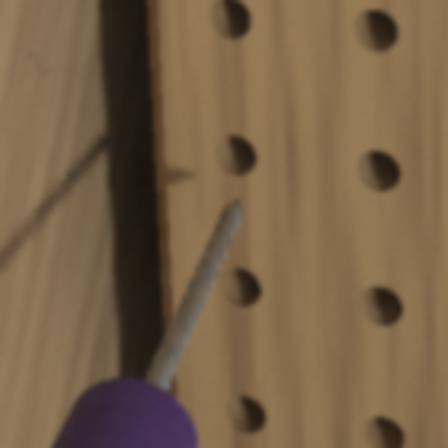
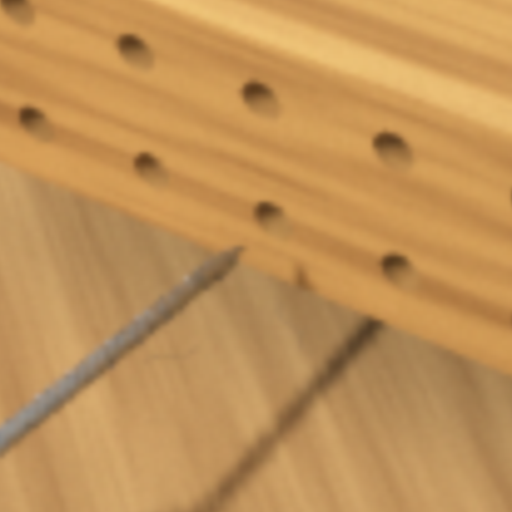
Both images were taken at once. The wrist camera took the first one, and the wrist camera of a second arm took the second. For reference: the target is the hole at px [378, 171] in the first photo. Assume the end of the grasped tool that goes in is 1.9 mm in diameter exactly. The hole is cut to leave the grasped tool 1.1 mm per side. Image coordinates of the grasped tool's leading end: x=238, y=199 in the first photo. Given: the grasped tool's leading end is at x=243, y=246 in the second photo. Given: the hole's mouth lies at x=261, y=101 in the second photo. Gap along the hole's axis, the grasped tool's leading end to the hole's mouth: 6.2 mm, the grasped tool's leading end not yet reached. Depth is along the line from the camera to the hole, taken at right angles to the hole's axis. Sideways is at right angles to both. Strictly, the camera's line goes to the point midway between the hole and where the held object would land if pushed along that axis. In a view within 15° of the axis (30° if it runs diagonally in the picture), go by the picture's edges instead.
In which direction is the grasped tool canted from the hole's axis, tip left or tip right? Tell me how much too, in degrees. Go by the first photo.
left, 7°

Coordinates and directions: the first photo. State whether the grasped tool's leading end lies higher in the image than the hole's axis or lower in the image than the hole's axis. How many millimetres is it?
lower, 2.3 mm

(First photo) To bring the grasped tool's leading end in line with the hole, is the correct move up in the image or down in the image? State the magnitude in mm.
up, 2.3 mm
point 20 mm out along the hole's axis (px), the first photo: x=316, y=266
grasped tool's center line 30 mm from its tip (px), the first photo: x=166, y=361
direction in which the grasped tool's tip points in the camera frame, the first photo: [0.27, -0.32, 0.91]
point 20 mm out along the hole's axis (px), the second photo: x=116, y=231
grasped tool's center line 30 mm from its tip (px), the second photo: x=19, y=426
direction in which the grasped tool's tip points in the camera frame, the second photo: [0.51, -0.43, 0.75]
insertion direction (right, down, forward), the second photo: [0.52, -0.53, 0.67]
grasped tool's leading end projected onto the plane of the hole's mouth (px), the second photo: x=285, y=206
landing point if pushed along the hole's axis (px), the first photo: x=259, y=172
